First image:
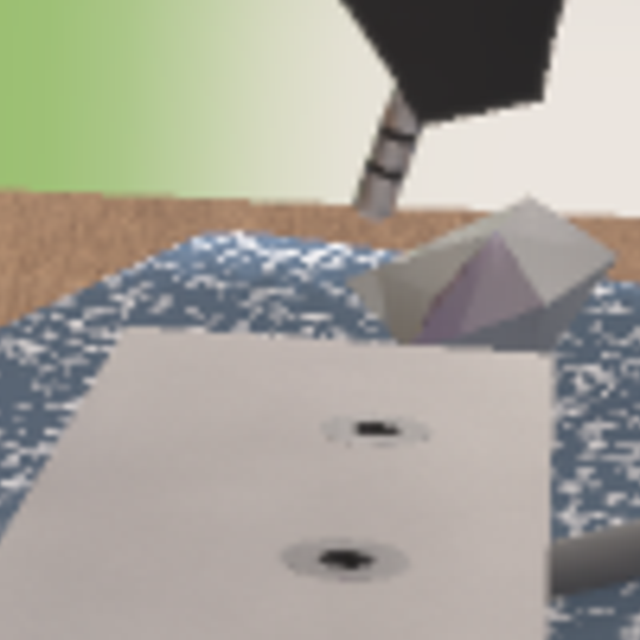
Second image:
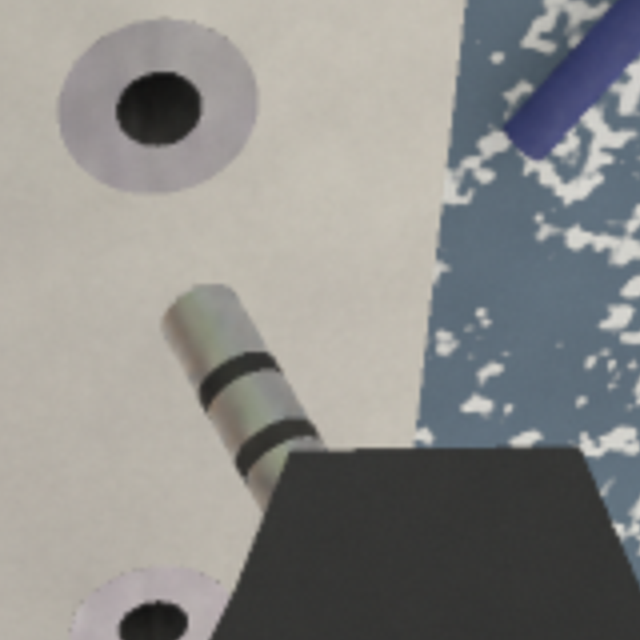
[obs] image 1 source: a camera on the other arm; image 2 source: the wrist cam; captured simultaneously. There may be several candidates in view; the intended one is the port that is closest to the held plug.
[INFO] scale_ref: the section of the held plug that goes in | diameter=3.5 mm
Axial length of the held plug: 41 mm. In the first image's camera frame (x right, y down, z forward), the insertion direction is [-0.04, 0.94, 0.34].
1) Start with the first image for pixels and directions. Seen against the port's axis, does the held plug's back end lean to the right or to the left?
Right
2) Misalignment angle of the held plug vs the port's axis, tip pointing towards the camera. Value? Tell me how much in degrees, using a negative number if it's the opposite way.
-16
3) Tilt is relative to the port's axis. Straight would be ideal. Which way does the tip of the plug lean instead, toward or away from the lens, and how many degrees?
Away from the lens, 16°
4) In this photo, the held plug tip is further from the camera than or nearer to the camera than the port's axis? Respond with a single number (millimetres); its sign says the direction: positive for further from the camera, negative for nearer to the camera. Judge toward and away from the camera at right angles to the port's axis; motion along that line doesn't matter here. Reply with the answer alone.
2
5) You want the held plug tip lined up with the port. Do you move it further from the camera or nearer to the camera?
Nearer
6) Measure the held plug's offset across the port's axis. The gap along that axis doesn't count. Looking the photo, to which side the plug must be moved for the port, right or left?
Right
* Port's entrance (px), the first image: (375, 430)
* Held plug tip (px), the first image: (370, 212)
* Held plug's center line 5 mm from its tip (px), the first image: (388, 161)
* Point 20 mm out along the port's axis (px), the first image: (389, 198)
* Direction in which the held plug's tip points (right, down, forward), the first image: [-0.28, 0.76, 0.58]
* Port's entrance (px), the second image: (159, 109)
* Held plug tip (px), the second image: (193, 304)
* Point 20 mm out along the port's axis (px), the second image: (237, 357)
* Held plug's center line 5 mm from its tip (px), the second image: (245, 394)
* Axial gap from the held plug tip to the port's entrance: 18 mm
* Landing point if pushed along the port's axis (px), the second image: (126, 80)
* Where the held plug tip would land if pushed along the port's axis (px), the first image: (358, 423)
